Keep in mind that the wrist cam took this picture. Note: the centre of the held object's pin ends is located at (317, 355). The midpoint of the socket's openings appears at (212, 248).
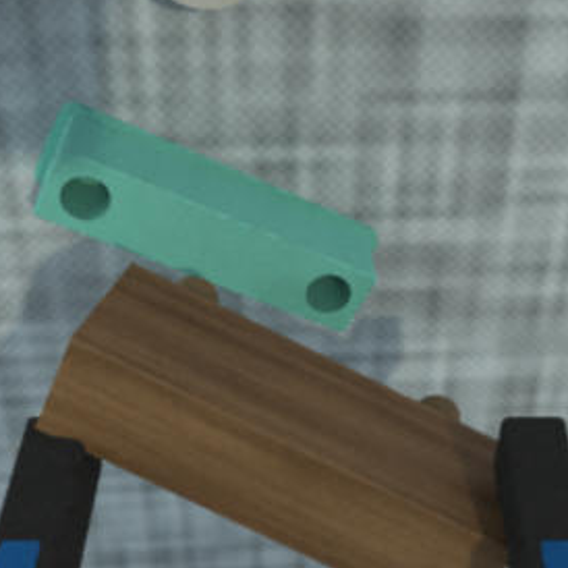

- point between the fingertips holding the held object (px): (297, 441)
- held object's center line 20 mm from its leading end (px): (297, 416)
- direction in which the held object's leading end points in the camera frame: [0.14, -0.41, 0.90]
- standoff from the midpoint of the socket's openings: 14.3 mm
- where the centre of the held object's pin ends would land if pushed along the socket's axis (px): (311, 309)
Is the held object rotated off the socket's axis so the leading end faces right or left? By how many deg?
13.5° right
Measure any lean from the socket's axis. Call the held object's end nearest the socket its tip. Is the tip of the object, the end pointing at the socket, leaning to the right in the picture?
Yes
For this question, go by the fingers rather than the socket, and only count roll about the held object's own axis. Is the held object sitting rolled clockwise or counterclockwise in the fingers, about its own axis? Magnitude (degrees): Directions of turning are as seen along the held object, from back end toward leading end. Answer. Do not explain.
25.3° clockwise
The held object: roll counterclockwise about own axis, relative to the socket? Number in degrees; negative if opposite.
3.4
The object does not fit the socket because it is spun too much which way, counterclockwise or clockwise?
counterclockwise
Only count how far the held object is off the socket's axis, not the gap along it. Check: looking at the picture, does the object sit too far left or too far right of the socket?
Too far right
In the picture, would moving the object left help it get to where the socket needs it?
Yes
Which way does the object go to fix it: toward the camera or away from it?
Toward the camera, 14.8 mm.
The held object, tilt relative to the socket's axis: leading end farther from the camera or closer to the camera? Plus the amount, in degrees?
8.9° farther
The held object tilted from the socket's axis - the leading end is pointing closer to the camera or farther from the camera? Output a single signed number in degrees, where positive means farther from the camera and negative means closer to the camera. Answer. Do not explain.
8.9
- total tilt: 16.1°
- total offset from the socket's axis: 23.1 mm
